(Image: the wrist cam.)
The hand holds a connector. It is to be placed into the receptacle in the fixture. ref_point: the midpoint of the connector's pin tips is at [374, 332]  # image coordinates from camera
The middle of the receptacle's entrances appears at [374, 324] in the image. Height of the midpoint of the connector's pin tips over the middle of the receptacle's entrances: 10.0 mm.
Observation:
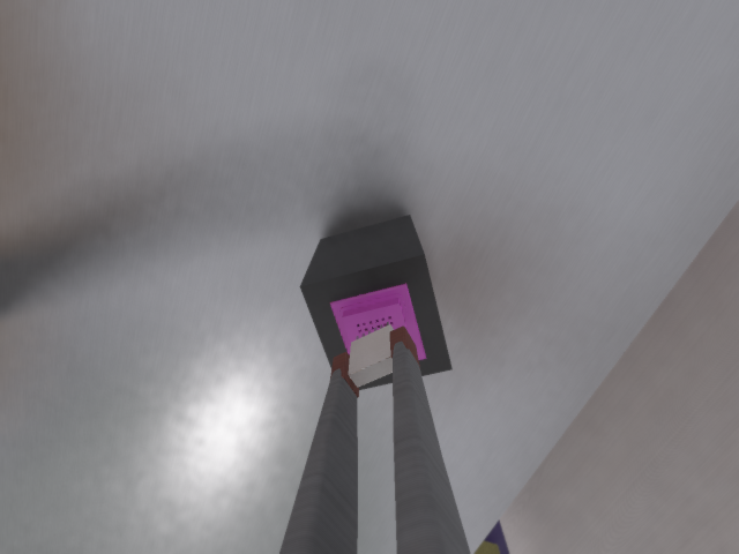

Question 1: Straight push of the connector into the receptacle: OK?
No. Swing the connector's tail end 2.1° to the near side, pivoting on its tip. Twist it 13.0° clockwise, as seen from its tail end. Shift the connector 1.2 mm to the far side. Then slide it straight in.

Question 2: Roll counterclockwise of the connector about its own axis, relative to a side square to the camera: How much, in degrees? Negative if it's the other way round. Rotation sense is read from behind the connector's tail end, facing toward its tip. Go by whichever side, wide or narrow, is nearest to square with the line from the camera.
28.3

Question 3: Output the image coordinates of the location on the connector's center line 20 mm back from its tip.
[374, 356]

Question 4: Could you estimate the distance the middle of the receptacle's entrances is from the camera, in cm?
20.9 cm

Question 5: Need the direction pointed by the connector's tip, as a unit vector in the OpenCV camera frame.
[0.01, -0.42, 0.91]

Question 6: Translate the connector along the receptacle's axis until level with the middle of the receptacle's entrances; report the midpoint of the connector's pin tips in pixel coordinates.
[374, 322]

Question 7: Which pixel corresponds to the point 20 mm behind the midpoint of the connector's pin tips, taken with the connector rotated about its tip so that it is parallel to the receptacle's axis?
[374, 354]
